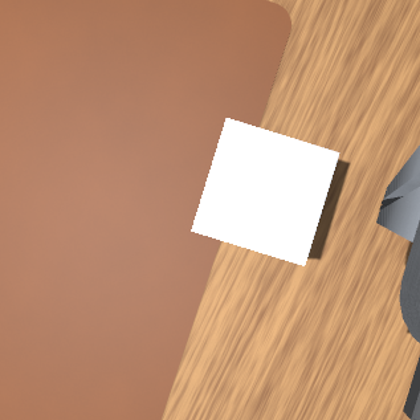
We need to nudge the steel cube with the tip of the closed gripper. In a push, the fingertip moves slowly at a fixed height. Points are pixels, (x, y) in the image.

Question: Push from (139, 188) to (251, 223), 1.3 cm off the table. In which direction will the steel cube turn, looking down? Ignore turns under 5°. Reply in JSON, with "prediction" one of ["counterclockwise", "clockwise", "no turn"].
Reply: {"prediction": "counterclockwise"}
